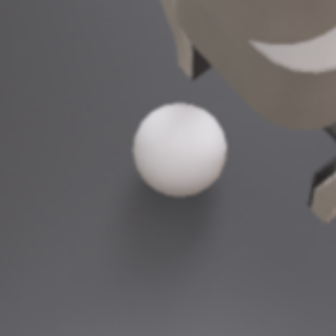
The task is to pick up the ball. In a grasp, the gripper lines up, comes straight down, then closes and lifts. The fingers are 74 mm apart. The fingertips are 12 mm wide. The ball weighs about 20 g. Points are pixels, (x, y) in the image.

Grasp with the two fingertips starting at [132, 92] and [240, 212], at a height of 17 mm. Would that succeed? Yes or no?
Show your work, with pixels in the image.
Way in: clear.
The fingers overlap it by 22 mm from their tips.
Width at the pads: 39 mm
Once gripped, the pads press on it head-on.
Weight: about 20 g
Center of mass: [179, 150], 2 mm horizontally from the middle of where it's gripped
The pads can hold that.
Answer: Yes
